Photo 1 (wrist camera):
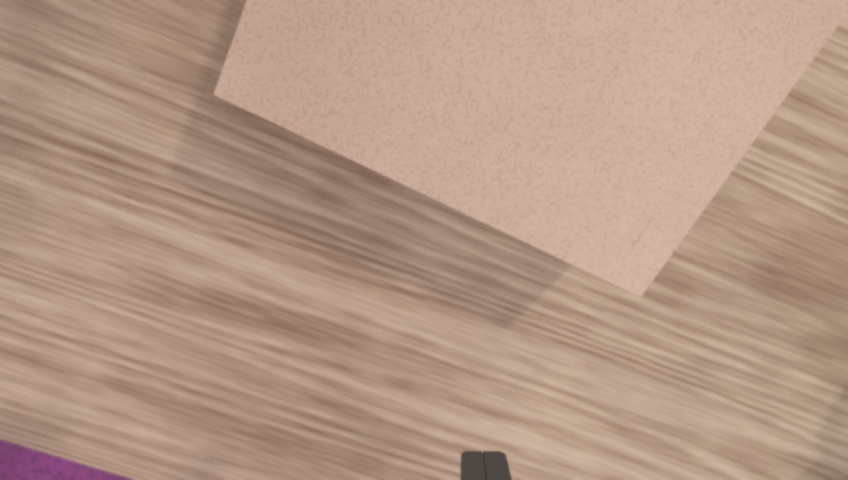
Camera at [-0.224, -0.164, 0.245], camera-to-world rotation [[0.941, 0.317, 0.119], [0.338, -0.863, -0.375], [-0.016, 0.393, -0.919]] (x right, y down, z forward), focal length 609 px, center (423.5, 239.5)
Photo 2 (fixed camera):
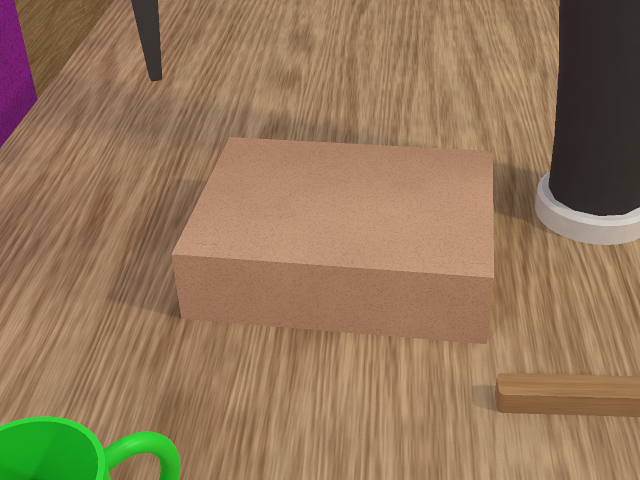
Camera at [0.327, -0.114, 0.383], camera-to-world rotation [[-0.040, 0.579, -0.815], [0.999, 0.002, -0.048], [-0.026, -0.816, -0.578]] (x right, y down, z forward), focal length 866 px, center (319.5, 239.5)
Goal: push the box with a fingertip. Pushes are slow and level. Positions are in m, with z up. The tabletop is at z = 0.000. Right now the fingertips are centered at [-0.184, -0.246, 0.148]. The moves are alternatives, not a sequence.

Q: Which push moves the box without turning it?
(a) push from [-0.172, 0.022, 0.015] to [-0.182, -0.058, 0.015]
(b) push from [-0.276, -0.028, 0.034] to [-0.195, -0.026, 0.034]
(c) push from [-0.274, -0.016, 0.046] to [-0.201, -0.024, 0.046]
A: (a)
